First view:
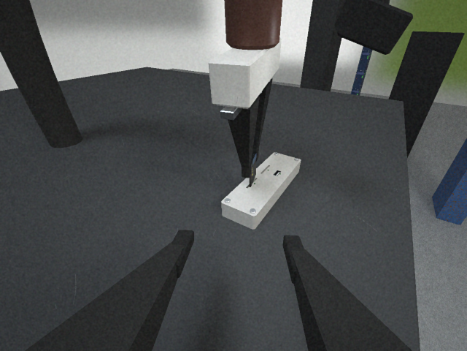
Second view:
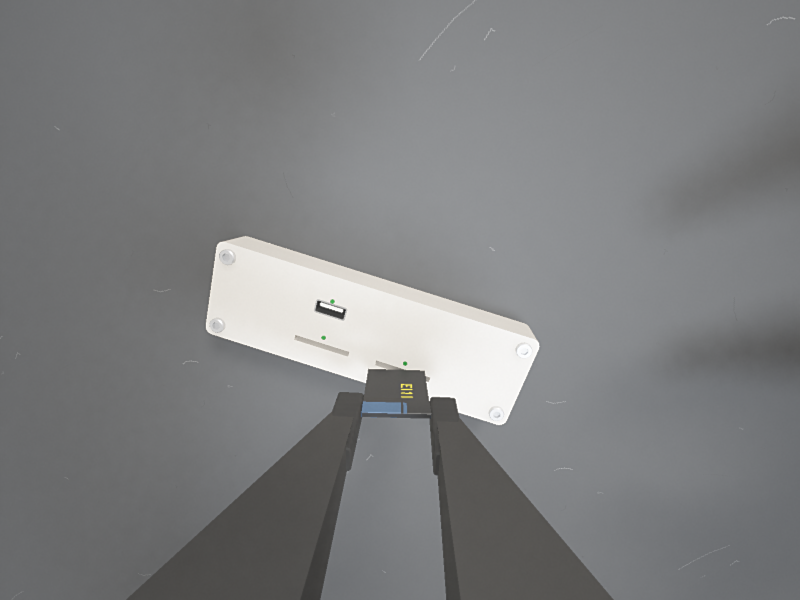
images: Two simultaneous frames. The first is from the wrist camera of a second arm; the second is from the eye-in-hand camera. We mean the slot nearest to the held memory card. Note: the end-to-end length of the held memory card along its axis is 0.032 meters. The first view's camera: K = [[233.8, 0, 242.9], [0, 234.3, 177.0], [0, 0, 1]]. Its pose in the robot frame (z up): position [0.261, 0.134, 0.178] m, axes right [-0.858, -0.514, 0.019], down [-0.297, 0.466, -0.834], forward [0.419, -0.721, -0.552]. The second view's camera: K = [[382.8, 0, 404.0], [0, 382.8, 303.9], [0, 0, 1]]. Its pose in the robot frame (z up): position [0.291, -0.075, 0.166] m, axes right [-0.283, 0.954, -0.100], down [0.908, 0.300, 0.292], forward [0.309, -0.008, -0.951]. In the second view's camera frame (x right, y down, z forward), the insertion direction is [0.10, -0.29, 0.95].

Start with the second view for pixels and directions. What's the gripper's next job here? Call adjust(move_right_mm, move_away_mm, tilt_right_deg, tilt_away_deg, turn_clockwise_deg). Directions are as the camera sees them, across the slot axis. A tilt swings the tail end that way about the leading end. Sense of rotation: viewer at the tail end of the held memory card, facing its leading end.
adjust(2.6, 0.0, -7, 1, 14)
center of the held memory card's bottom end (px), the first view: (252, 180)
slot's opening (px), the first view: (251, 182)
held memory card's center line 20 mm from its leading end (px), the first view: (252, 167)
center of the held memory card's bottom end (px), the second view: (396, 371)
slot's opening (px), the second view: (402, 371)
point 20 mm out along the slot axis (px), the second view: (397, 395)
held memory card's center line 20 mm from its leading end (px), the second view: (396, 396)
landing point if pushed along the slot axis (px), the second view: (396, 369)
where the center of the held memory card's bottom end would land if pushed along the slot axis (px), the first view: (252, 181)
